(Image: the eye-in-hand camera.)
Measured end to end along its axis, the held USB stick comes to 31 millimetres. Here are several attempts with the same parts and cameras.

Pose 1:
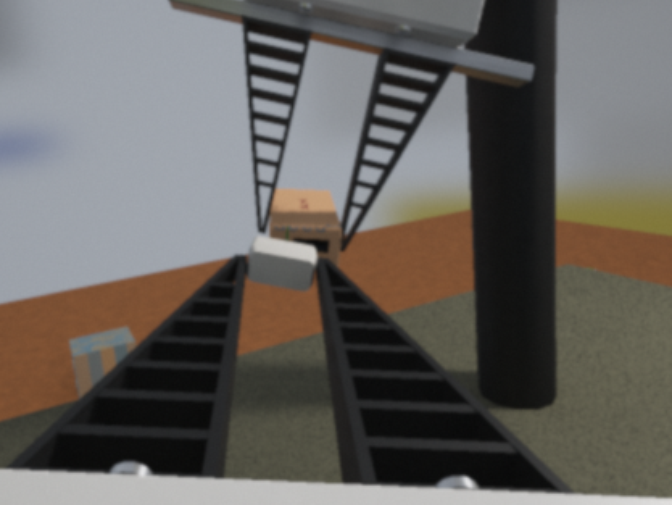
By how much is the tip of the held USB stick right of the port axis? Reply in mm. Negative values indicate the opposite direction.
-8.7
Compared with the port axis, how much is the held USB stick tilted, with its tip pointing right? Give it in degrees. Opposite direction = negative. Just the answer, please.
1
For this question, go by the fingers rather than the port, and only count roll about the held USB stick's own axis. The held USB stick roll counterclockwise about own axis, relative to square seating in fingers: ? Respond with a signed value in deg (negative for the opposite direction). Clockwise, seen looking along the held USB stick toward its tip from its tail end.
-8
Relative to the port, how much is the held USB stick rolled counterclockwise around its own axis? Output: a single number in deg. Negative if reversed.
-8

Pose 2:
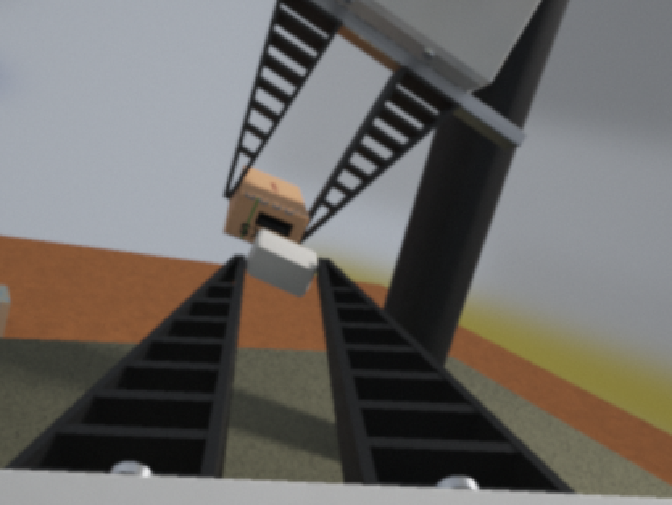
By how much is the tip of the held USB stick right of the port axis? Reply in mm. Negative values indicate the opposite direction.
2.2
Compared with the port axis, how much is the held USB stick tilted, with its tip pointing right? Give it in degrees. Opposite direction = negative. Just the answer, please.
4
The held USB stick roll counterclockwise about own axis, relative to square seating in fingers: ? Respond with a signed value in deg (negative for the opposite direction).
-22
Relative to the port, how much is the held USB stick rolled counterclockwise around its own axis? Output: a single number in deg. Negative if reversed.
-1

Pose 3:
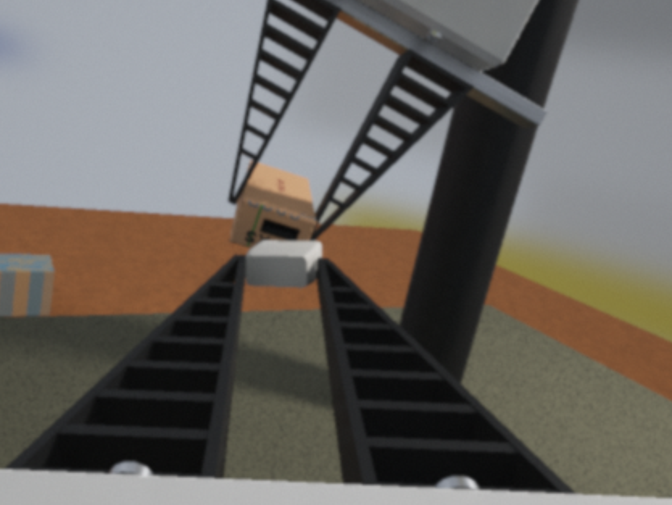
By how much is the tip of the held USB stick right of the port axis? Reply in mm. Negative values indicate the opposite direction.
5.4
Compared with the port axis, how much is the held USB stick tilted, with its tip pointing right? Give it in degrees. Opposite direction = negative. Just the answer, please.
12
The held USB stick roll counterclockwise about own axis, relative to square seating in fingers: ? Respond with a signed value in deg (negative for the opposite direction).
4
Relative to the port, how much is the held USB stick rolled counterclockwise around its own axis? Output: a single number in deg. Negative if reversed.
22

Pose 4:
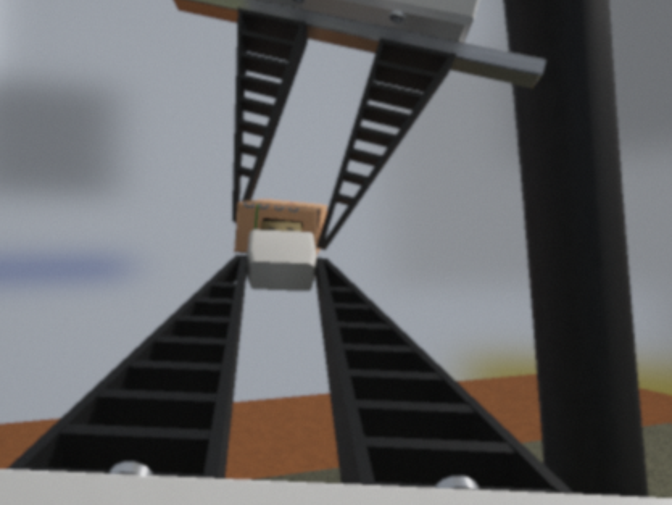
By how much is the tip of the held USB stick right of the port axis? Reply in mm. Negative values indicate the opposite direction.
0.0
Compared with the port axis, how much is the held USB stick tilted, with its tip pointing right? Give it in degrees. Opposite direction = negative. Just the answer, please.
-8
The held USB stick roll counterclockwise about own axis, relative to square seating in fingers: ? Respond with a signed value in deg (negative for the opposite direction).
0
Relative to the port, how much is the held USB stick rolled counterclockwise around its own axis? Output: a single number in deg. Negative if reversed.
2

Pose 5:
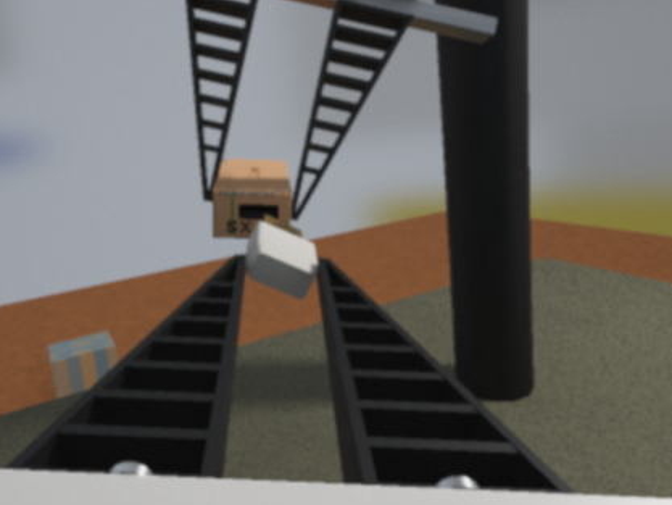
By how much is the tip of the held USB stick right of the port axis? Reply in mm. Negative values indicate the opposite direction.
6.4
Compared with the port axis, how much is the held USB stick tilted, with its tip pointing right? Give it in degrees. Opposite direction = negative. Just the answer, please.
2
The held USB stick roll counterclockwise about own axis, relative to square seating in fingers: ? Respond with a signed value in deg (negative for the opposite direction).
-22
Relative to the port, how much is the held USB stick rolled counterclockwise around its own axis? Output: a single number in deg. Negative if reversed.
-22
